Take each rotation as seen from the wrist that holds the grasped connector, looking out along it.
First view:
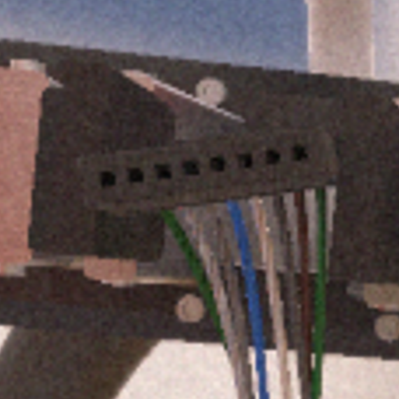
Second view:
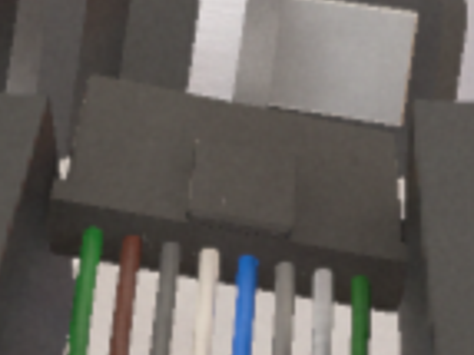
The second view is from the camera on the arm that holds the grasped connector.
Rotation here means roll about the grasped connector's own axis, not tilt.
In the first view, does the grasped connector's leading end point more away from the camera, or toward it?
Toward

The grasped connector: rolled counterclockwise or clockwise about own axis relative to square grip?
Clockwise

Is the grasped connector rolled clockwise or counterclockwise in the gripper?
Clockwise
